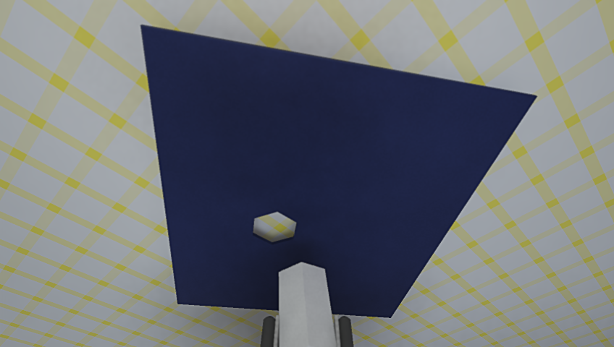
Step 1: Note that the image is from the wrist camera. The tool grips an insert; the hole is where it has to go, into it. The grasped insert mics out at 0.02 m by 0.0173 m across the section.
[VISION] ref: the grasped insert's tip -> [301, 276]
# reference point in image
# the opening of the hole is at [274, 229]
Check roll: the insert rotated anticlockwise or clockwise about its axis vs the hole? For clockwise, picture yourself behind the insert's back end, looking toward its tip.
anticlockwise
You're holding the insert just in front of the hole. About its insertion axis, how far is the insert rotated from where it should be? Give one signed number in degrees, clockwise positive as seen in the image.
-10°
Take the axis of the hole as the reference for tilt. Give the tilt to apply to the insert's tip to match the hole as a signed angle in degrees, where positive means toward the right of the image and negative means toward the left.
+3°
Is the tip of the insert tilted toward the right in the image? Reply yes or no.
no
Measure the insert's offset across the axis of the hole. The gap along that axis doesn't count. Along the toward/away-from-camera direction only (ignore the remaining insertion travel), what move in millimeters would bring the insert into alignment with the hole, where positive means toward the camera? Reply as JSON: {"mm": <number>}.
{"mm": 4.3}
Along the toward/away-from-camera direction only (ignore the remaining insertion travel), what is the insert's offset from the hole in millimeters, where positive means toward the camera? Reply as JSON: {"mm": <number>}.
{"mm": -4.3}
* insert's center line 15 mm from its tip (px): [304, 313]
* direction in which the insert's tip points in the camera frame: [-0.08, -0.59, 0.81]
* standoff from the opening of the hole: 20.5 mm
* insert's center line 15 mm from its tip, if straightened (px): [302, 313]
